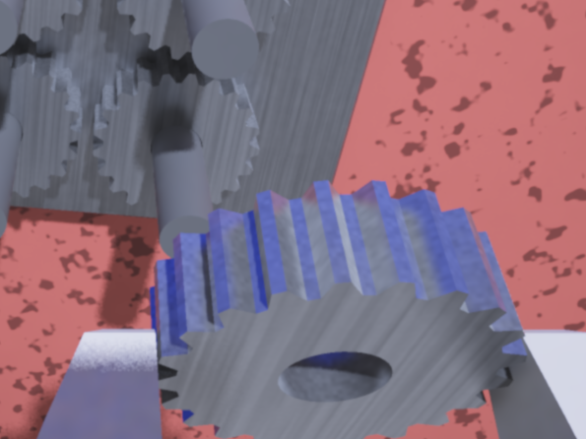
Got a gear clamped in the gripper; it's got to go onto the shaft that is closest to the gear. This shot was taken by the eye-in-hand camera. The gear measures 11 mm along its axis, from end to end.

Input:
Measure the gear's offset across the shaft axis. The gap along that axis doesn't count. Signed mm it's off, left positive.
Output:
-3 mm

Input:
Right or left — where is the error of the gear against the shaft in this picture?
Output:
Right

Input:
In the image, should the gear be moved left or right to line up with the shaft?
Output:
Left

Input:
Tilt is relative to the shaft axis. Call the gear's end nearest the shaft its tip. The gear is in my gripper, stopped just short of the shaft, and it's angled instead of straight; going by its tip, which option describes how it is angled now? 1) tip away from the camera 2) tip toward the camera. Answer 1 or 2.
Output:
2

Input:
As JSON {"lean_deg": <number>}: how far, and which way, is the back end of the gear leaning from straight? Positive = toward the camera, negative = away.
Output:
{"lean_deg": -16}

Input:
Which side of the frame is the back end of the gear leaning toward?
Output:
Left

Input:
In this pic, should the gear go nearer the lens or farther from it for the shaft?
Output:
Nearer
